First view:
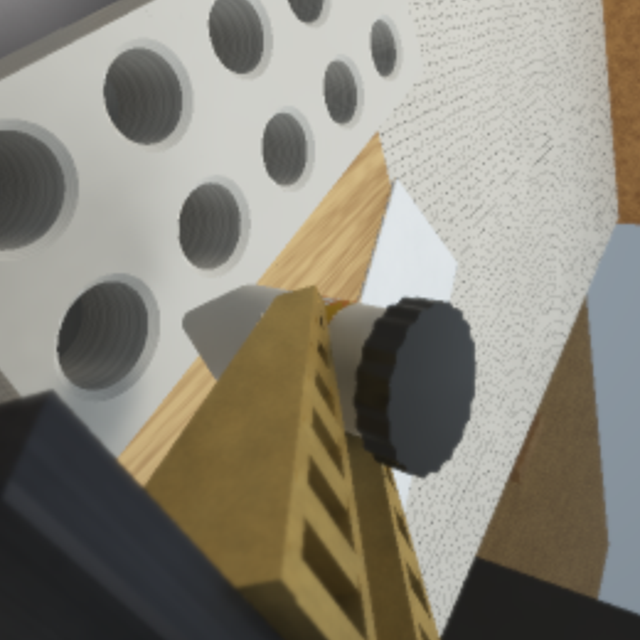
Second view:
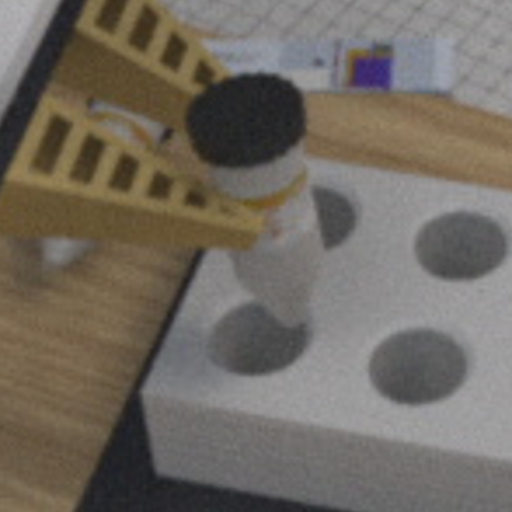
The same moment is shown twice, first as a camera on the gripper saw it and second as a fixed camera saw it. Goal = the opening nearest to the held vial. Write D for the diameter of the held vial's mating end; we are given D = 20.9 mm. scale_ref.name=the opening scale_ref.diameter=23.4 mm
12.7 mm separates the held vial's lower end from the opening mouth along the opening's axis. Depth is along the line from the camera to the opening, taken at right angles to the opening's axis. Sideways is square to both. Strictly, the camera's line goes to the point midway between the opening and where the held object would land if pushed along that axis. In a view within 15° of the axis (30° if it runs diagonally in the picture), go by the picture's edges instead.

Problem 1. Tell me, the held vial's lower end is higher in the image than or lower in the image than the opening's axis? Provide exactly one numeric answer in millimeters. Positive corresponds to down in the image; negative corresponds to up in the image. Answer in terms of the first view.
-6.3

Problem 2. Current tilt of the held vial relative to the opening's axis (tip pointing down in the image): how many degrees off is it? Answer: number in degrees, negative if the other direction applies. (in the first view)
-3

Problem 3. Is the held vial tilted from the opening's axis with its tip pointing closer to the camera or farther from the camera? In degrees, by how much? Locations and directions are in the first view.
7° farther

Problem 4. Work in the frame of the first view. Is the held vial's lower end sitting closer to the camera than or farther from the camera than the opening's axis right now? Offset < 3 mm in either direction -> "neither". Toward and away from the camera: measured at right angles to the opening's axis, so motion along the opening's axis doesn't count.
farther

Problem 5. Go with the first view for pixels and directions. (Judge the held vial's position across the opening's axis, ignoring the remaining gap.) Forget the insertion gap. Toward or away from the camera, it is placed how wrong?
Too far away from the camera

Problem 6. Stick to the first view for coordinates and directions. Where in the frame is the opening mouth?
(111, 336)

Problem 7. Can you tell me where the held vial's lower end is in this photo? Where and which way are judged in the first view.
(191, 321)

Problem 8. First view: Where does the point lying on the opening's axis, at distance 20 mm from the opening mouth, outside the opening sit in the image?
(173, 349)

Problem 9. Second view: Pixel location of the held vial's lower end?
(292, 319)

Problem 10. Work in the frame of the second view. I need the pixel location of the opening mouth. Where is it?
(258, 332)

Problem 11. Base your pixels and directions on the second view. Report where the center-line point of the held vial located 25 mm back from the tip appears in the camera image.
(274, 240)

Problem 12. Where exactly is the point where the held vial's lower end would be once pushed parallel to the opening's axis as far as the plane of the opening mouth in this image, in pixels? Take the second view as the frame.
(297, 354)

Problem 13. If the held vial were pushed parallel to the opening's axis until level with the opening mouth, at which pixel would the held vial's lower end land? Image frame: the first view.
(154, 314)

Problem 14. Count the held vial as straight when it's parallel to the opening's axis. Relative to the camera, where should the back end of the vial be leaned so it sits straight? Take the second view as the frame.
Toward the camera

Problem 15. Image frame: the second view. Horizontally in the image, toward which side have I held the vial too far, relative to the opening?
The right.

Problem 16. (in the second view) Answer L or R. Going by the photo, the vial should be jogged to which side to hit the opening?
L
